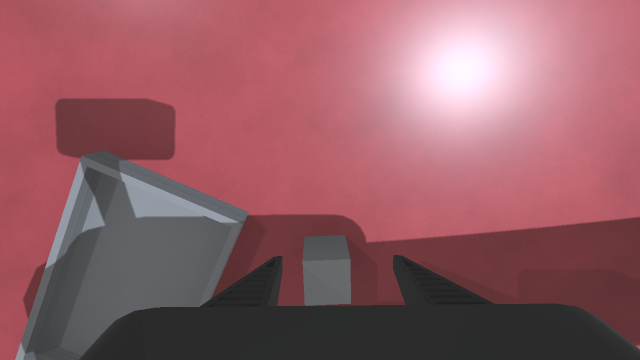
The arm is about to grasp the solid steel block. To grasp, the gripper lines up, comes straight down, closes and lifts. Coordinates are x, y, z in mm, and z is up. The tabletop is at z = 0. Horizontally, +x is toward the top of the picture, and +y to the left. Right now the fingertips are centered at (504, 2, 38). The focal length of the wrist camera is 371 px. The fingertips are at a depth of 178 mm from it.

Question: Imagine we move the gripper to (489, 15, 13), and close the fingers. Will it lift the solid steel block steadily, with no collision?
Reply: Yes.
